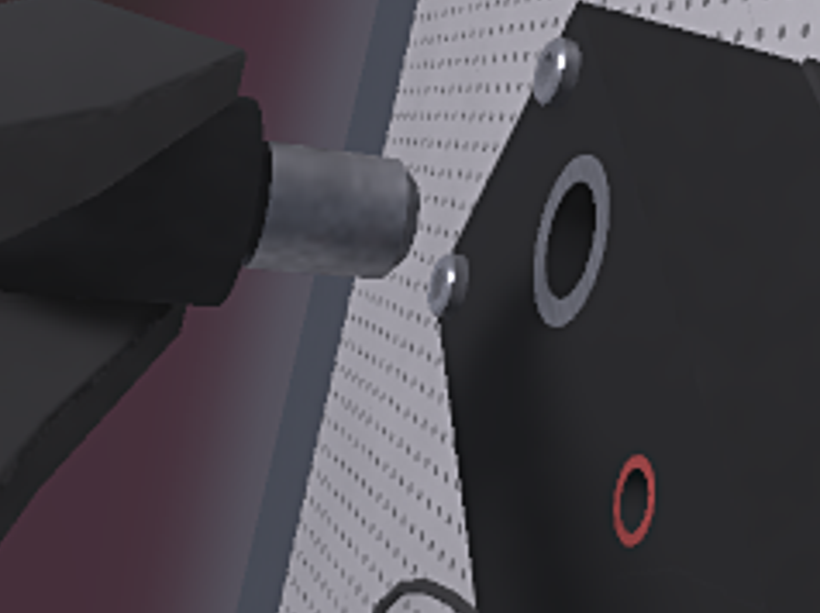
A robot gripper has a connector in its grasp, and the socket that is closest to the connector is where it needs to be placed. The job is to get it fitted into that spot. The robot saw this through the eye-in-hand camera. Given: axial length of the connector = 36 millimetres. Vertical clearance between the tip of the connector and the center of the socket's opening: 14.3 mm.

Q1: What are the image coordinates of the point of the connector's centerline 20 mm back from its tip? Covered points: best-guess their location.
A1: (152, 191)
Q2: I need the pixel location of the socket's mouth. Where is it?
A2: (570, 239)
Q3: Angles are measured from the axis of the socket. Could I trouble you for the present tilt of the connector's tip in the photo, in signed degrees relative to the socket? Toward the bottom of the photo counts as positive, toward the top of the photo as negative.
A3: -3.1°
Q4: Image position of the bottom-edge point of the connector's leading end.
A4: (398, 262)
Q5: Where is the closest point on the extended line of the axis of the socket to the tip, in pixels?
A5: (415, 212)
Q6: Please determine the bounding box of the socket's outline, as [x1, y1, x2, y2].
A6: [545, 181, 596, 298]
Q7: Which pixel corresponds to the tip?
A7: (405, 220)
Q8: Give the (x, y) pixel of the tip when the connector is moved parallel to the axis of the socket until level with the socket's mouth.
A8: (558, 246)
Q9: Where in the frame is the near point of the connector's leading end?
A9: (418, 223)
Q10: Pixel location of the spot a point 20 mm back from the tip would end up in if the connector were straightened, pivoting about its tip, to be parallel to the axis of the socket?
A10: (154, 178)
